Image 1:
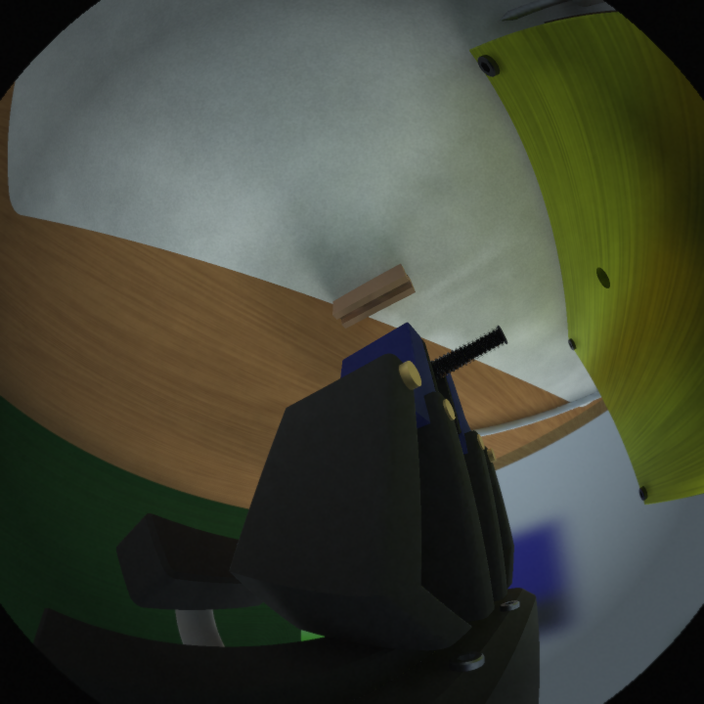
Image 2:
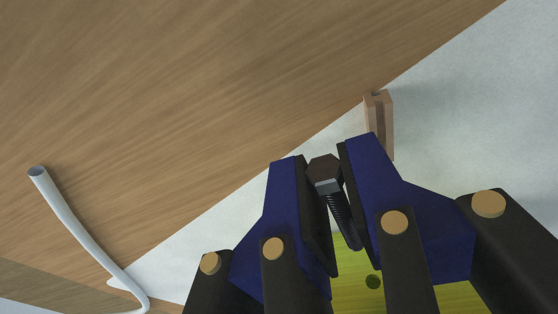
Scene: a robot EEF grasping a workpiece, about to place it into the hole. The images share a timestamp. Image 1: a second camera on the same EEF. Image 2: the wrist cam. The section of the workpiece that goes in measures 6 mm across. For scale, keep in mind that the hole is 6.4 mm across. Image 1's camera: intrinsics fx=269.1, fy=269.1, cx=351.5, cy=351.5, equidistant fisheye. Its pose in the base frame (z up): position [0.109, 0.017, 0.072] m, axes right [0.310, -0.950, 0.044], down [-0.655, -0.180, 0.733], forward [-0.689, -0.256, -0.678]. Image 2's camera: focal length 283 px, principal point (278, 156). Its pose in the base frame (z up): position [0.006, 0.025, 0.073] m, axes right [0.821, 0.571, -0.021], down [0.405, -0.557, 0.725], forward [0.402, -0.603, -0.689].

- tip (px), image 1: (503, 334)
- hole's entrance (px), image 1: (603, 278)
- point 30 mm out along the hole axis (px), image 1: (520, 328)
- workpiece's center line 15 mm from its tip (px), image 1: (456, 359)
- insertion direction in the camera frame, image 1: [0.77, -0.46, -0.44]
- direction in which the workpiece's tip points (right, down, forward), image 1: [0.78, -0.45, -0.43]
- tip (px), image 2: (356, 243)
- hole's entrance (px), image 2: (372, 281)
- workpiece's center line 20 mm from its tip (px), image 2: (343, 215)
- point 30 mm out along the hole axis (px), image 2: (359, 252)
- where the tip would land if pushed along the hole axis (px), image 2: (372, 279)
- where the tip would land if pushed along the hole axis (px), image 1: (600, 275)
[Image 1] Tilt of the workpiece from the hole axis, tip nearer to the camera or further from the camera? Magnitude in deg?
1° further
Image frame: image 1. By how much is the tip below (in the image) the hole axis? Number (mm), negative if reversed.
-1
